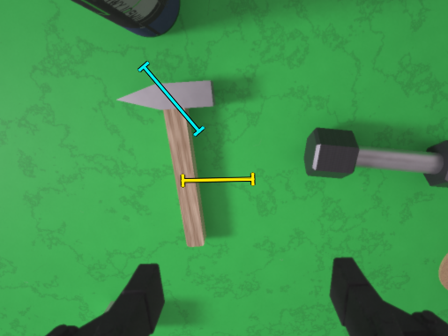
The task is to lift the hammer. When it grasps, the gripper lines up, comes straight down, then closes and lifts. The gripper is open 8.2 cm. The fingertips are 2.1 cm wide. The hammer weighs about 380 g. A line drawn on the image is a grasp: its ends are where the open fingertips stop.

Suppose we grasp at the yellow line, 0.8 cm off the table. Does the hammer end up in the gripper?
No.
